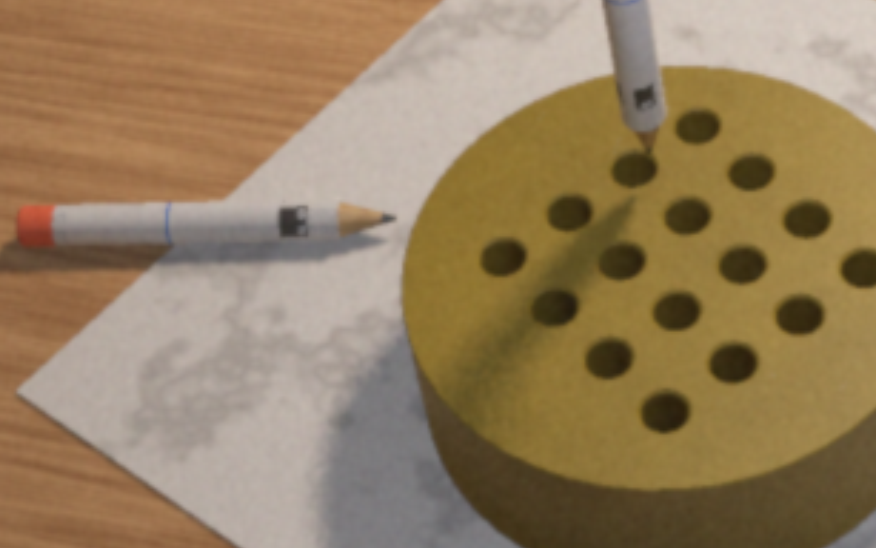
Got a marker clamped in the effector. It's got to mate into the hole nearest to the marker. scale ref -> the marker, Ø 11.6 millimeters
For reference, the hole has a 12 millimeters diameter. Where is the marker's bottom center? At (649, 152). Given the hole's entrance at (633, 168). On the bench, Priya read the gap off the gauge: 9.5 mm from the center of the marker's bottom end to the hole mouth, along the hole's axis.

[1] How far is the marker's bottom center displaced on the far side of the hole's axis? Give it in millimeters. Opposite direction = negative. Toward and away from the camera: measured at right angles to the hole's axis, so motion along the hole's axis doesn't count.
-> -3.4

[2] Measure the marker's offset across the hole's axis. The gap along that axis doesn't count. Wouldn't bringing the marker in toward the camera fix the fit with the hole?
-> No

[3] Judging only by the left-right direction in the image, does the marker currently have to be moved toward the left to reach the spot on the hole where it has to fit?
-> Yes

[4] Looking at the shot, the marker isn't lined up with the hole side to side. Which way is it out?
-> Right

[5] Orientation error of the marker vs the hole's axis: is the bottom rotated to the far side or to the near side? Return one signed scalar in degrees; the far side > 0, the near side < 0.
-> 2

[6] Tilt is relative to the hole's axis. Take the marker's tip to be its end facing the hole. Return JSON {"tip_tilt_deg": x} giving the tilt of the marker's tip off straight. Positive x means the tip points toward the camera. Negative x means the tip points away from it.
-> {"tip_tilt_deg": -2}

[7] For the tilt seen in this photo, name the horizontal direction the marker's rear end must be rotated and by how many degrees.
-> Right, 2°

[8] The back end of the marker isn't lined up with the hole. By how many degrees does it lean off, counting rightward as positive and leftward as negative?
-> -2°
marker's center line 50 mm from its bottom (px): (629, 25)
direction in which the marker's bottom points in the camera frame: [0.12, 0.62, 0.78]
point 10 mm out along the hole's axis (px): (630, 143)
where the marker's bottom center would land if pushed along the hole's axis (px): (652, 176)
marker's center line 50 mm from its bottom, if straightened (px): (635, 19)
